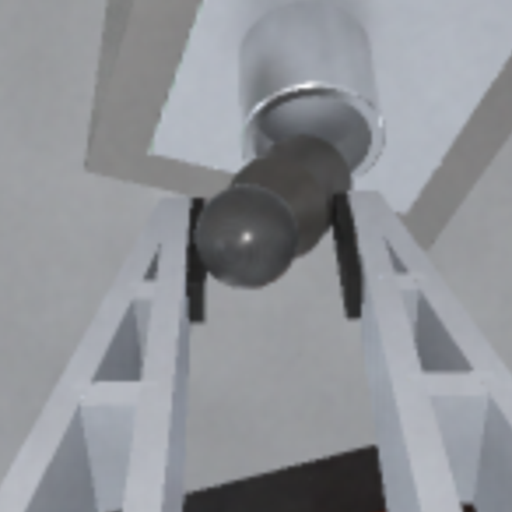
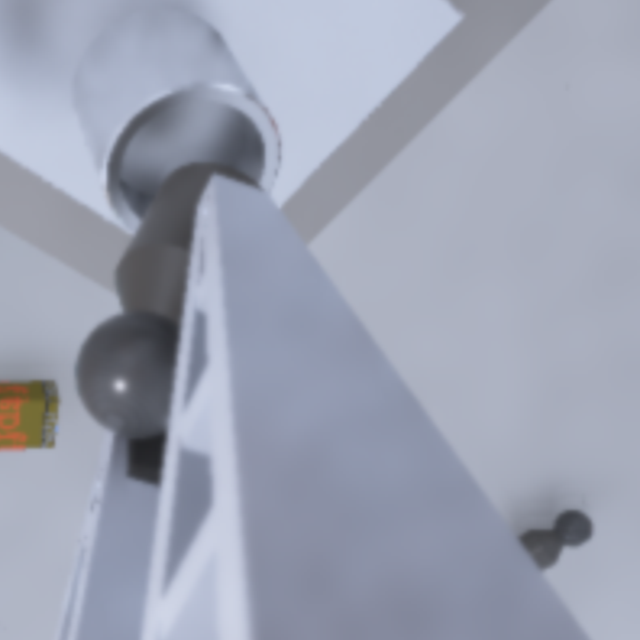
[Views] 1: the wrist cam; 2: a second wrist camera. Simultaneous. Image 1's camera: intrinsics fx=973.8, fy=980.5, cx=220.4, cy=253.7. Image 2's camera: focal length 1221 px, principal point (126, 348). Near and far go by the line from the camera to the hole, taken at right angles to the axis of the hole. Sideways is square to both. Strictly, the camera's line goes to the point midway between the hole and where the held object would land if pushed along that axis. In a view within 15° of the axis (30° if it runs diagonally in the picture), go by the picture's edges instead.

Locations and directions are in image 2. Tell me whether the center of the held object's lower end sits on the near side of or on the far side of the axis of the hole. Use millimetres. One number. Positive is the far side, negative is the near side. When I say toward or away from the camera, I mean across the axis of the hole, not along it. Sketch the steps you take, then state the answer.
Image 2: leading end at (218, 210), hole at (193, 168)
Image 1: leading end at (305, 182), hole at (312, 142)
Let g be the gap along the axis, d the offset away from image 2's camera, and s the offset to the right in image 2
s ≈ 0.6 mm
In image 2 it looks 5.7 mm out along the axis: 0.56 g + 0.83 d = 5.7
In image 1 it looks -1.6 mm across the axis (right is positive): -0.77 d + 0.64 s = -1.6
Solving: g = 6.4 mm, d = 2.6 mm
So: 2.6
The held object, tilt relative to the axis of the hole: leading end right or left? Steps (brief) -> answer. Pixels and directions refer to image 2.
Leading end at (218, 210)
30 mm back along its center line: (128, 394)
If it were straight, that would be at (297, 371)
The difference has a component of 163.6 px left
At about 9.85 px/mm, that's 163.6 / 9.85 = 16.6 mm
Its rear end leans asin(16.6 / 30) = 34° that way, so its leading end points right
So: right
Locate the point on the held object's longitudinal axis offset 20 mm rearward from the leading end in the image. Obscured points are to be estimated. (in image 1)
(264, 220)
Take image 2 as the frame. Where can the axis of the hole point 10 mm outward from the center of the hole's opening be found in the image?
(214, 213)
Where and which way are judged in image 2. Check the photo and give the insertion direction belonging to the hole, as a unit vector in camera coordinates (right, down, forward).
[-0.21, -0.62, 0.76]
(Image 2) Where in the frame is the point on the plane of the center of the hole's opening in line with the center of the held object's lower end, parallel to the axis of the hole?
(205, 182)
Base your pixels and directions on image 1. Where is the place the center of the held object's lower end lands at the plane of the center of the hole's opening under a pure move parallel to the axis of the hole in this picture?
(302, 154)
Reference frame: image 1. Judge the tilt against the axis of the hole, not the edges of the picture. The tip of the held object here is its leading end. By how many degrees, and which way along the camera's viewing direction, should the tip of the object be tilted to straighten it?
30° toward the camera
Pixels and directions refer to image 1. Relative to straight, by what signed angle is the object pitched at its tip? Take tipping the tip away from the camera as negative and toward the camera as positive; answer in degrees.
-30°
